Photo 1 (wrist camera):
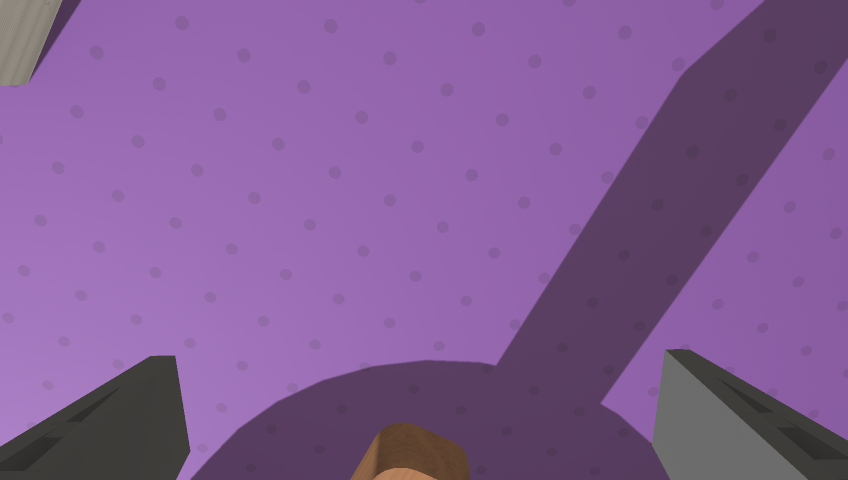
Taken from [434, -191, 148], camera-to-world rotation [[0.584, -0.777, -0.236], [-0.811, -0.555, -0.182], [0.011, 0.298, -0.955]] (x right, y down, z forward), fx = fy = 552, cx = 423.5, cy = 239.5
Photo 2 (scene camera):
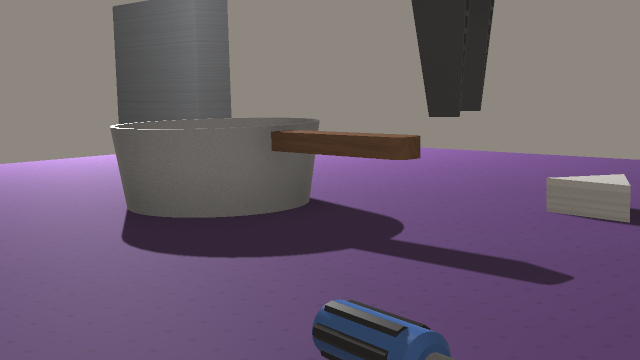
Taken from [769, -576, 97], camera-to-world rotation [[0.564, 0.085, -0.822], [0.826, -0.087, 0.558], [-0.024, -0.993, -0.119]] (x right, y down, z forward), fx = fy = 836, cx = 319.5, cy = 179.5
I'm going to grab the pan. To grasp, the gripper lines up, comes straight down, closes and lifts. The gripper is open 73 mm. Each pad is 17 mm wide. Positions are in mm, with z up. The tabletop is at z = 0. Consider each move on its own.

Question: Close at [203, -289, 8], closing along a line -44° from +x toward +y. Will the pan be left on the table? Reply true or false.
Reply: true

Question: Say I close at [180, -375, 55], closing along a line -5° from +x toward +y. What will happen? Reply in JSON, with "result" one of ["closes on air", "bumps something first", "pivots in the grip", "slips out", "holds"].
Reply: {"result": "closes on air"}
